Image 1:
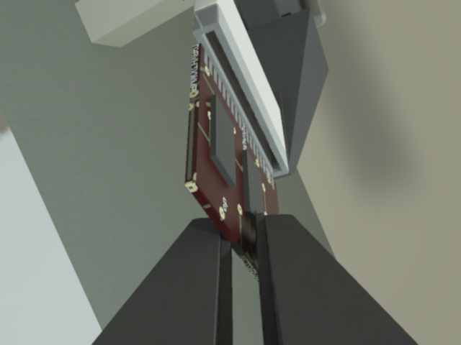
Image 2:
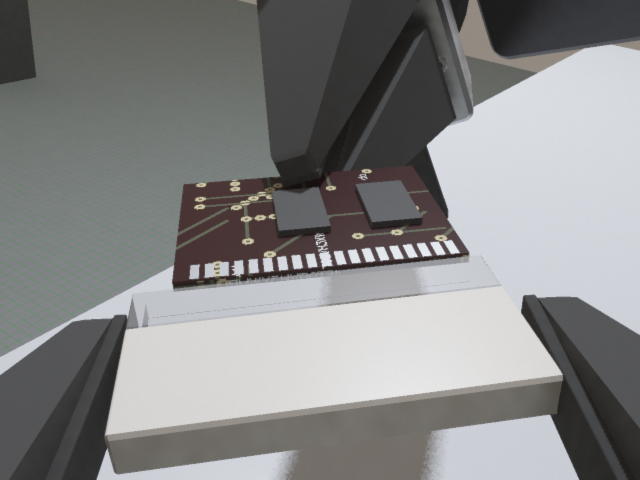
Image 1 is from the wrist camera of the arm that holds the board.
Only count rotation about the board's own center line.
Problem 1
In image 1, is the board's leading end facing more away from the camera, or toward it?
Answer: Away
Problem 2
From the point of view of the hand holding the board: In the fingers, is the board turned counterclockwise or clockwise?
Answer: Counterclockwise
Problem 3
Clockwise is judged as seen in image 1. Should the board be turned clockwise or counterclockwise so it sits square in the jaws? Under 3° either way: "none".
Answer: Clockwise
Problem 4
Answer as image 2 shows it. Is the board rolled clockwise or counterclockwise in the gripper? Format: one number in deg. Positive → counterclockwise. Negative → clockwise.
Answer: -20
